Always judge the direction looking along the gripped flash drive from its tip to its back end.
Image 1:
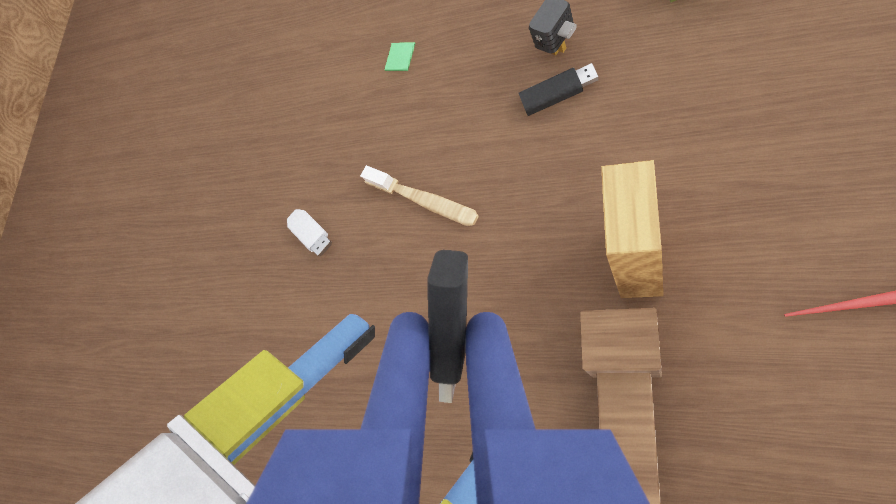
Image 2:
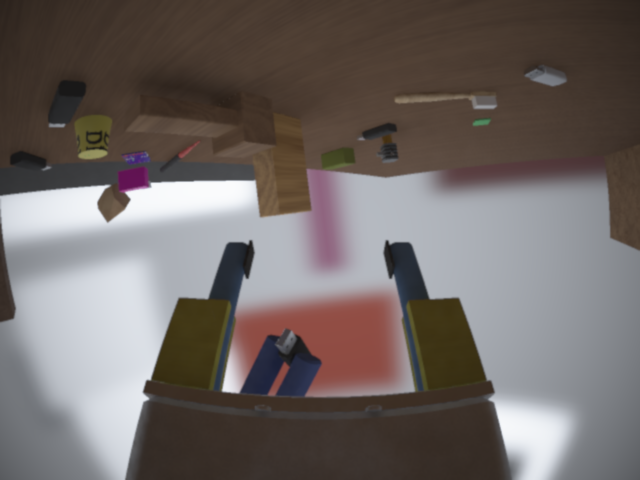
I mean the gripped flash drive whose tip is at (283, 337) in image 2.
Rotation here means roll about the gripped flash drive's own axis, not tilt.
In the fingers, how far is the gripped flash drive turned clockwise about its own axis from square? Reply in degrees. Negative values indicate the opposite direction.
-9

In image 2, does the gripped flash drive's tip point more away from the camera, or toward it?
toward
